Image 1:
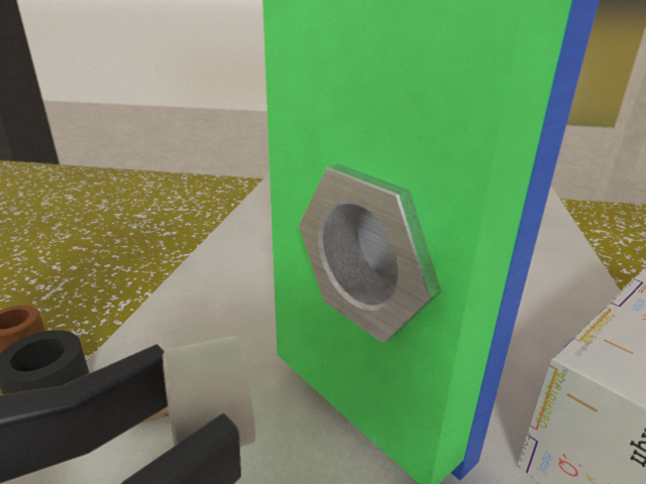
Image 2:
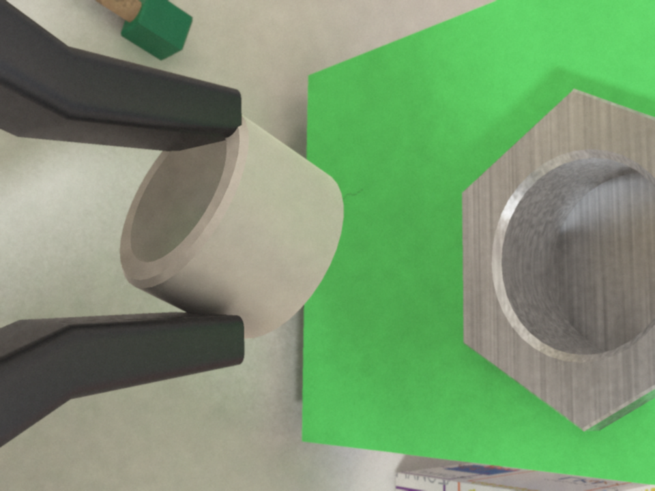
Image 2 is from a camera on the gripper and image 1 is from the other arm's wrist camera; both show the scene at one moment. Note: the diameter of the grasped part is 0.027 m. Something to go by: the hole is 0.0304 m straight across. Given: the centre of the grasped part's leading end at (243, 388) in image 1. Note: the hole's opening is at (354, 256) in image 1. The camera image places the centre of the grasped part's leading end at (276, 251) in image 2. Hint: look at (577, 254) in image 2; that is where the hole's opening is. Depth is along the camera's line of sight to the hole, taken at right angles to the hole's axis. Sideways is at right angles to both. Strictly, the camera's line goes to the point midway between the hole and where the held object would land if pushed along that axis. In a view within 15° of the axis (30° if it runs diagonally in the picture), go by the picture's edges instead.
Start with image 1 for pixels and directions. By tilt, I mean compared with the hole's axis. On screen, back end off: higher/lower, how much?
Higher, 14°

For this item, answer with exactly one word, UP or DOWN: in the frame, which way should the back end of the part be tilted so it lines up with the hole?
DOWN

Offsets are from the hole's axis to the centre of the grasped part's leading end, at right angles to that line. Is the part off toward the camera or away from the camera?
away from the camera

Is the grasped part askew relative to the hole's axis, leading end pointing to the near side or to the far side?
Near side
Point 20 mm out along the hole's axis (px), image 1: (298, 280)
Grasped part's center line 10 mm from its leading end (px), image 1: (203, 397)
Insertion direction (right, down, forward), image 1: [0.76, -0.29, 0.58]
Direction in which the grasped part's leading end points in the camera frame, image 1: [0.94, -0.14, 0.32]
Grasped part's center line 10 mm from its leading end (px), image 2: (223, 220)
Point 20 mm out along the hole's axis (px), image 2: (494, 241)
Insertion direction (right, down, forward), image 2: [0.76, 0.10, 0.64]
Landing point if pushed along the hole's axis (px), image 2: (453, 273)
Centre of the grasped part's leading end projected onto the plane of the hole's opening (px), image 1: (353, 327)

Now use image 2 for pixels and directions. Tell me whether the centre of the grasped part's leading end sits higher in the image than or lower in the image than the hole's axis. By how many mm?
Lower, 6 mm

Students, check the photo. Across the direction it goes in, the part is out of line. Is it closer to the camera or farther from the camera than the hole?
Farther
